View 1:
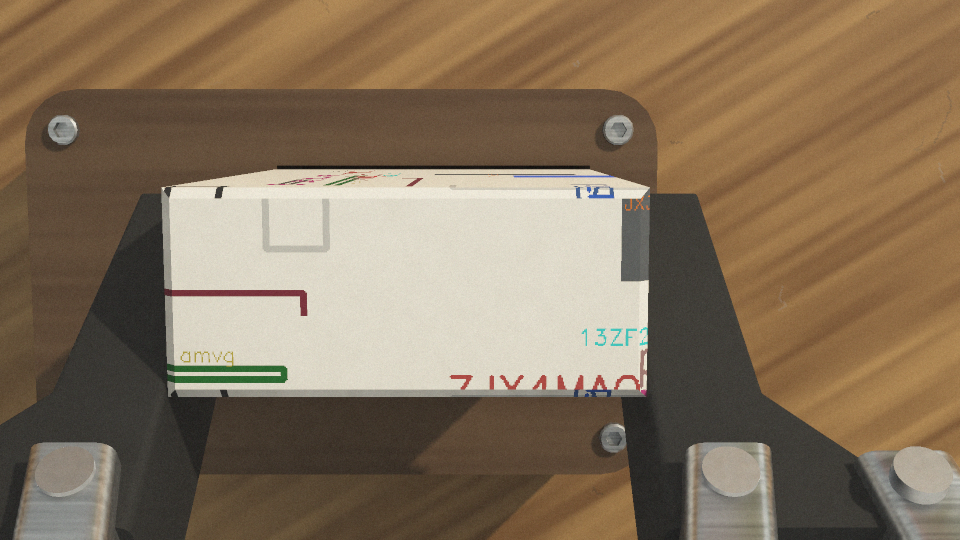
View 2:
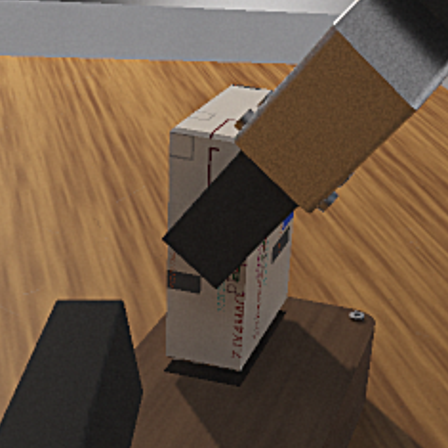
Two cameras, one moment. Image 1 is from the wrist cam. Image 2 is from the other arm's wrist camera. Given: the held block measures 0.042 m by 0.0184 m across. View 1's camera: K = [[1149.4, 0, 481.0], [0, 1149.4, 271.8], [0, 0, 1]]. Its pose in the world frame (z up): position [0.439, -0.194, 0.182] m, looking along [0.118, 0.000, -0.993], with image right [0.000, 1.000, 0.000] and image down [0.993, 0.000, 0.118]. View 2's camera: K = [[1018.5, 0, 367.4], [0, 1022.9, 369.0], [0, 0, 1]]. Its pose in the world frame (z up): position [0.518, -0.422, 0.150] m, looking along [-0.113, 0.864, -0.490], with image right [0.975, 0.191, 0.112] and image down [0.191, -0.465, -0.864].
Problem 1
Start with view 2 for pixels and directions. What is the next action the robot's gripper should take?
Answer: It's lined up and straight, so slide it straight in.
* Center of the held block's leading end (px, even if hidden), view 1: (432, 238)
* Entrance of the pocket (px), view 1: (433, 235)
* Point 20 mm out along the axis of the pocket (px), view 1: (426, 249)
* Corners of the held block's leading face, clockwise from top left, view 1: (281, 176), (583, 176), (581, 299), (283, 299)
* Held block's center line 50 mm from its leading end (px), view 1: (409, 286)
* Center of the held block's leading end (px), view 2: (230, 327)
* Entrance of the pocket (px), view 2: (229, 339)
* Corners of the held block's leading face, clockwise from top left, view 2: (223, 290), (282, 301), (237, 371), (170, 357)
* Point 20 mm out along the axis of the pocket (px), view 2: (232, 267)
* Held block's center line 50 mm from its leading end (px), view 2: (240, 134)
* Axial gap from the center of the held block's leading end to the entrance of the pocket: 3 mm
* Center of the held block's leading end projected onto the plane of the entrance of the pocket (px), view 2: (229, 339)
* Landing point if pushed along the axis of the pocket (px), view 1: (433, 236)
